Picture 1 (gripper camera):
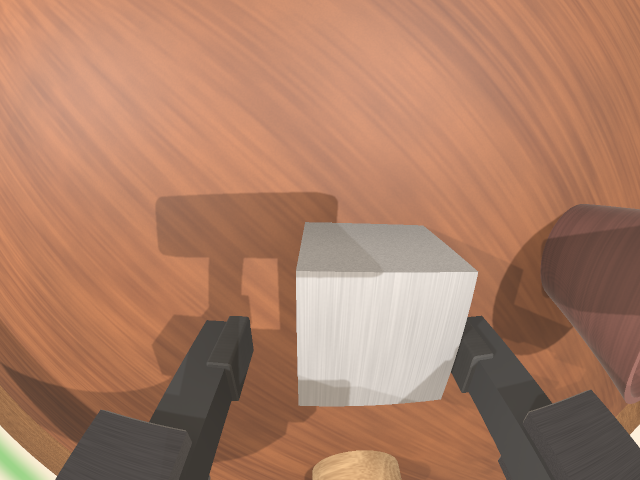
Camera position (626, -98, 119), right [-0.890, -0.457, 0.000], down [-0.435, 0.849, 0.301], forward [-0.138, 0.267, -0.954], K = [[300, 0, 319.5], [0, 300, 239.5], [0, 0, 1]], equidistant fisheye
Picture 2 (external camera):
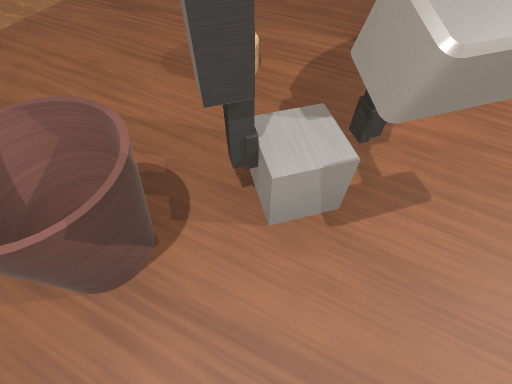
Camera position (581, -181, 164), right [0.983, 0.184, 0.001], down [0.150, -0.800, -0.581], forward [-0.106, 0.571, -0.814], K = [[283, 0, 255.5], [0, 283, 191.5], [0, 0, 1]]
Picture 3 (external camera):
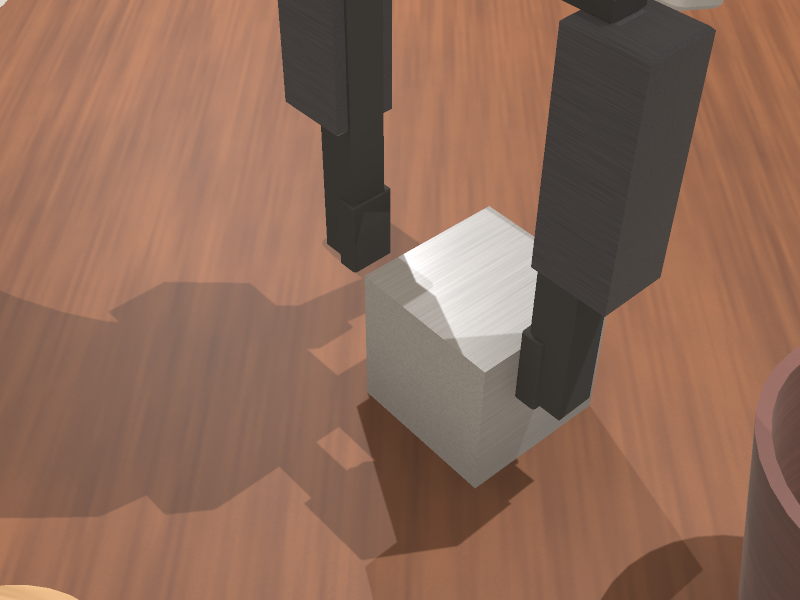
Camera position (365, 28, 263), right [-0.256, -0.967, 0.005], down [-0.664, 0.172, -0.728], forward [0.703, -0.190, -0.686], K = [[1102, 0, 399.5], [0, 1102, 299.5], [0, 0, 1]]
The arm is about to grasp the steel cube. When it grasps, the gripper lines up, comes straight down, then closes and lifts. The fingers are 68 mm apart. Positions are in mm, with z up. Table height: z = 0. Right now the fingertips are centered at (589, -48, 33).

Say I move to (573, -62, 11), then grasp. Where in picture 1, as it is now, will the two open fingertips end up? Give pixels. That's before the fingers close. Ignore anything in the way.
(311, 291) and (467, 287)

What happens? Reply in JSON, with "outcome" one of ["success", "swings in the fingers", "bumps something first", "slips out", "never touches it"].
{"outcome": "bumps something first"}
